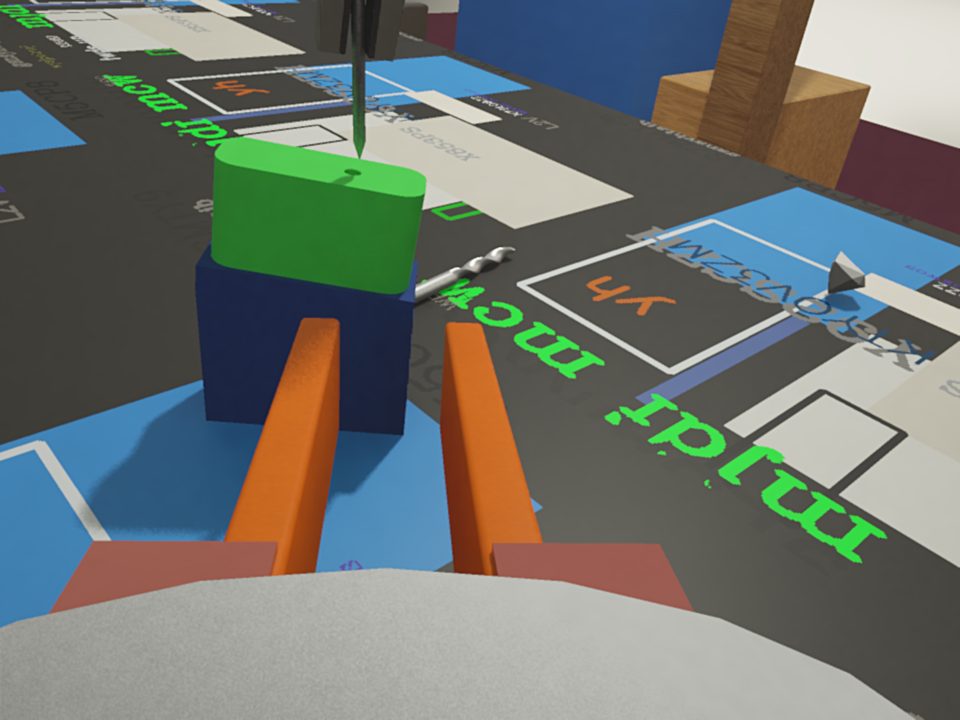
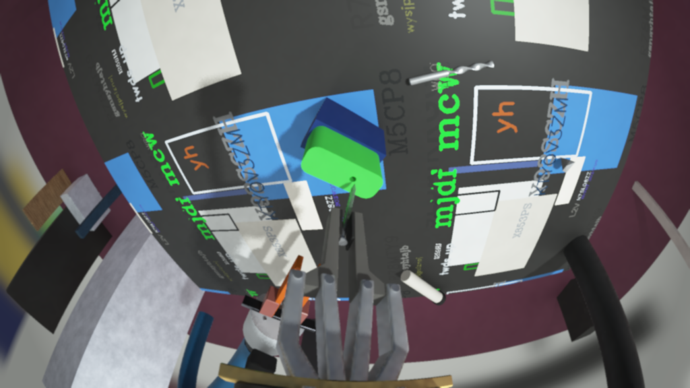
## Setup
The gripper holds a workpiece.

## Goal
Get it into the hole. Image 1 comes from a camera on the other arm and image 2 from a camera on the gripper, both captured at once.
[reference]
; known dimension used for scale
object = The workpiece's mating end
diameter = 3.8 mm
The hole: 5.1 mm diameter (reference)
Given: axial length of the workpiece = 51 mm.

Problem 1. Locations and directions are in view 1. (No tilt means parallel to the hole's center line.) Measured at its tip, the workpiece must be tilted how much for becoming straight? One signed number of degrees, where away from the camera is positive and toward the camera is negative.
-9°

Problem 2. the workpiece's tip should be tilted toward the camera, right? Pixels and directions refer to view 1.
yes

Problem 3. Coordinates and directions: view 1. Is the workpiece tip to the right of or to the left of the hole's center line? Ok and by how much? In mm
1.5 mm right

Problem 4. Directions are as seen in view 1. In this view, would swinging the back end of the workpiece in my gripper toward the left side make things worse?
Yes

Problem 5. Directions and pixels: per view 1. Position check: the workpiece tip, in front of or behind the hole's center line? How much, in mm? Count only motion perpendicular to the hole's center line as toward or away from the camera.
0.1 mm behind

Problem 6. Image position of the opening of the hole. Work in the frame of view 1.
[352, 171]

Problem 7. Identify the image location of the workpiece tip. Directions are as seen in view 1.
[359, 158]

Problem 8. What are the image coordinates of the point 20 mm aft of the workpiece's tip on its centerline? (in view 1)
[358, 94]

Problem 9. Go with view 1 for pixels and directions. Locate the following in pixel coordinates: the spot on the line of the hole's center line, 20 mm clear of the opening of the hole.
[361, 106]

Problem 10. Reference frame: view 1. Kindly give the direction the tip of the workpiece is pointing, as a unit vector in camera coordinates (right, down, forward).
[-0.08, 0.75, 0.66]

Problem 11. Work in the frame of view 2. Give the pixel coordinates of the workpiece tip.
[354, 183]

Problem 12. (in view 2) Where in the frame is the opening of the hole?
[352, 179]

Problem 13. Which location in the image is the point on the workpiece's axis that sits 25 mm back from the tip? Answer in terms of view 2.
[348, 209]

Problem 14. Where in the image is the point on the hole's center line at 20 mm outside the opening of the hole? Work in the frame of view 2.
[353, 197]

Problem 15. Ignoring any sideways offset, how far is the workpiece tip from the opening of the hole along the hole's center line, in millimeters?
4.4 mm

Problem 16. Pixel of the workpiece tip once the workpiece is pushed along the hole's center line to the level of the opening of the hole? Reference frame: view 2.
[354, 180]

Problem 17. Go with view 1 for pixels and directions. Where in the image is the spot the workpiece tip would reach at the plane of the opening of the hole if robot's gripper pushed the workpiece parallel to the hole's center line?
[357, 172]
